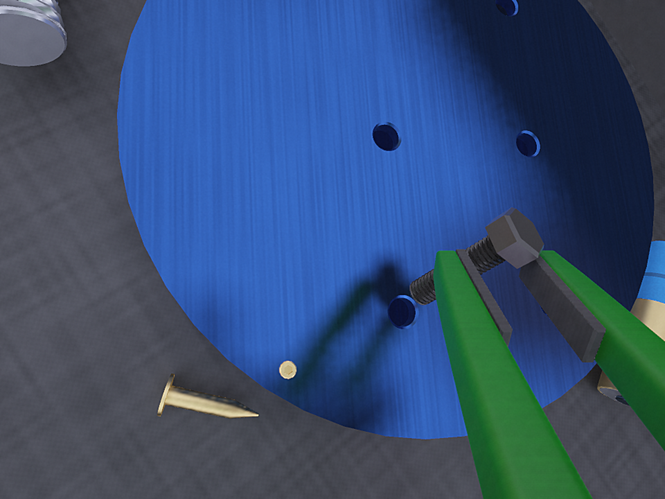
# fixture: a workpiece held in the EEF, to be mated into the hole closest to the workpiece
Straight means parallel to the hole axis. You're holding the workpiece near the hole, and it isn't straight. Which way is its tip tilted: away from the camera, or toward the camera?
toward
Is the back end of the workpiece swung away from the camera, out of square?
Yes
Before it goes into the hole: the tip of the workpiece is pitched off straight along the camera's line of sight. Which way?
Toward the lens
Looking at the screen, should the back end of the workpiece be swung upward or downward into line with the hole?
downward
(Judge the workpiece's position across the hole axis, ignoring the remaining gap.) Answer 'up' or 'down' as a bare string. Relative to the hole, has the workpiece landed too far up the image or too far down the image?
up
